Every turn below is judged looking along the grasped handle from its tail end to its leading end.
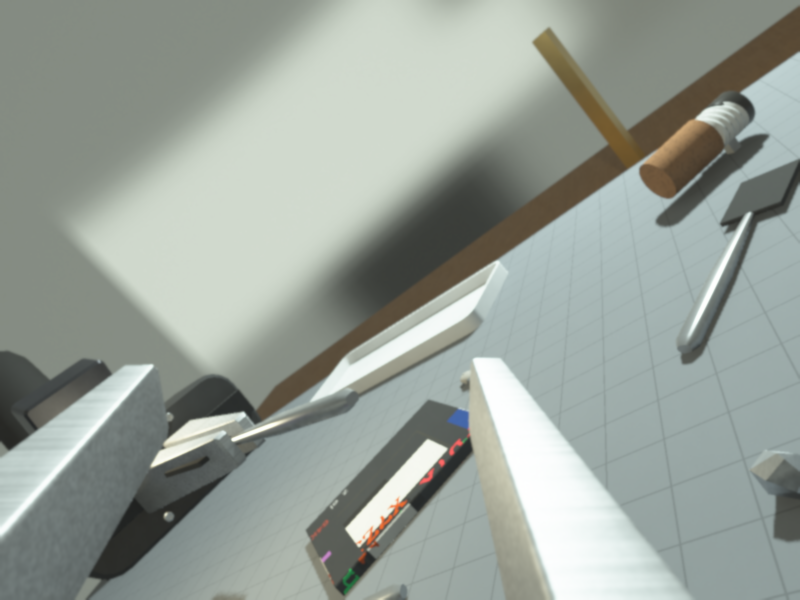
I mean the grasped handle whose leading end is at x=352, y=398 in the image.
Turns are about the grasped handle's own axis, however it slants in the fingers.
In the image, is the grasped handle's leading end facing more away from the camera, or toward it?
toward
